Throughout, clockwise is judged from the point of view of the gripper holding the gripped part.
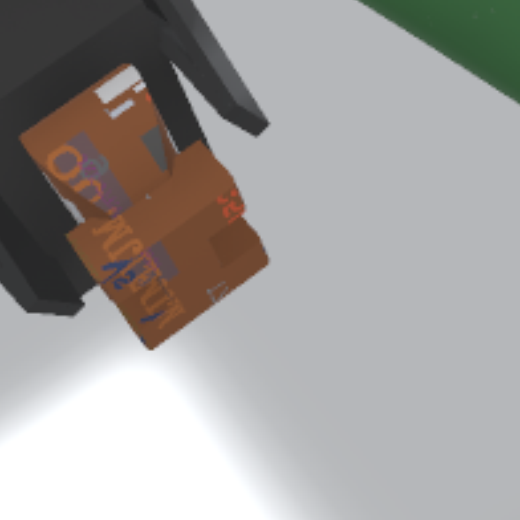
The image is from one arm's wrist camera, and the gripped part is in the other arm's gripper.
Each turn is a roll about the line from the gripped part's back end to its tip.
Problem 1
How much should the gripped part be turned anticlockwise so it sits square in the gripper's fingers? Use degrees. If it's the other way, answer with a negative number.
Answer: -20

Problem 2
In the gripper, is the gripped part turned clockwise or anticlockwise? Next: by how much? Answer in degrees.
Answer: anticlockwise, 20 degrees

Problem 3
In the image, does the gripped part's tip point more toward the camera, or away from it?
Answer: toward
